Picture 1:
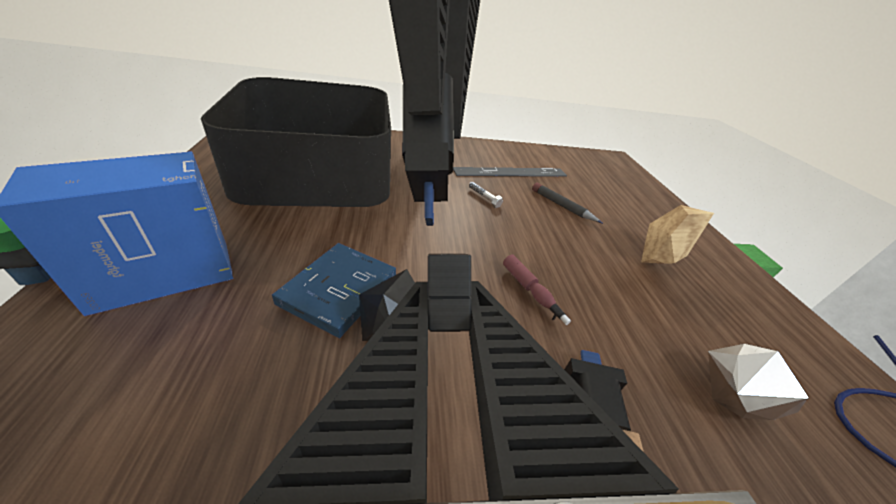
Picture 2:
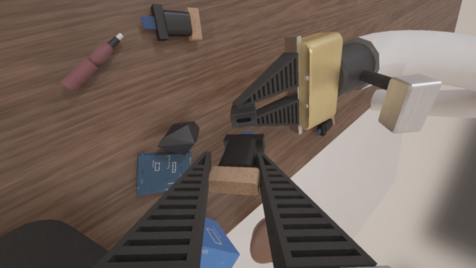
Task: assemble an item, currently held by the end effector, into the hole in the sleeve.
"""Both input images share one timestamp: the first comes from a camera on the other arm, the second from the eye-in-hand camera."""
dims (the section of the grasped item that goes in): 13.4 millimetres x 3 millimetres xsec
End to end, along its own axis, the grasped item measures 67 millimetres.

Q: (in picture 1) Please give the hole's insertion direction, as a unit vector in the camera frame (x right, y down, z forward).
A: [0.00, 1.00, 0.02]
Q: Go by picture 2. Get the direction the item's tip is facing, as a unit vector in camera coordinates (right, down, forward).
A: [0.22, -0.56, 0.80]
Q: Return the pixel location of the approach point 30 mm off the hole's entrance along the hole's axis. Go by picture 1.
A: x=447, y=177
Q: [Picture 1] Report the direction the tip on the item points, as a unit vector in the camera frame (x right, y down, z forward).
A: [0.01, 0.99, -0.16]
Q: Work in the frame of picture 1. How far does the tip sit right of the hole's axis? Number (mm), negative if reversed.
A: -7
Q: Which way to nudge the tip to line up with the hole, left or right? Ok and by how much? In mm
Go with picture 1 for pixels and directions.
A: right, 7 mm
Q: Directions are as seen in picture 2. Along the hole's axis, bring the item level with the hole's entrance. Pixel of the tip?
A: x=248, y=126
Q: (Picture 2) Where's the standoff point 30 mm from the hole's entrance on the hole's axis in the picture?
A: x=243, y=137
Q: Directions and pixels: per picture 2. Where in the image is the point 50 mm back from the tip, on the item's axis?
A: x=236, y=169
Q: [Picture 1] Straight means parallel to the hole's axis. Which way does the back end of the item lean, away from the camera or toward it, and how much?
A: Away from the camera, 10 degrees.
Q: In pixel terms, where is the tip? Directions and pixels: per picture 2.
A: x=248, y=132
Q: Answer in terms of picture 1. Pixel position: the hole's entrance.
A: x=447, y=254
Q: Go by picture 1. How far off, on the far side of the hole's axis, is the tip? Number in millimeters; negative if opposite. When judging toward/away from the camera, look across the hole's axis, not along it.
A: -4
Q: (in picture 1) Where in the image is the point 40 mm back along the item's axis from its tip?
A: x=428, y=124
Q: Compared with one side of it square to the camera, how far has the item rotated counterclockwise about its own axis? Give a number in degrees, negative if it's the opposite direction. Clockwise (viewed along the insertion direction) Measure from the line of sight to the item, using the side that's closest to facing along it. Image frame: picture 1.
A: -3
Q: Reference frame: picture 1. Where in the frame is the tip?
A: x=429, y=222
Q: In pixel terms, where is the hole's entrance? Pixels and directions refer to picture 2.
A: x=243, y=120
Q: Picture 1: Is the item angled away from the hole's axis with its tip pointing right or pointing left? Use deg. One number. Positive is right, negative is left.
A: 0
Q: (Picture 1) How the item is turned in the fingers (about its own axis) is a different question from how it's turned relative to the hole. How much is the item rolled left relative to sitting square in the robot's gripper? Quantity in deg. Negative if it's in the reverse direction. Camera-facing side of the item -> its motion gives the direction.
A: -12
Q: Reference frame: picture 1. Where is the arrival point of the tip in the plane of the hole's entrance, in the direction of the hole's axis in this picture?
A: x=429, y=254
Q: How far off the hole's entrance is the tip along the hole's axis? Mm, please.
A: 12 mm
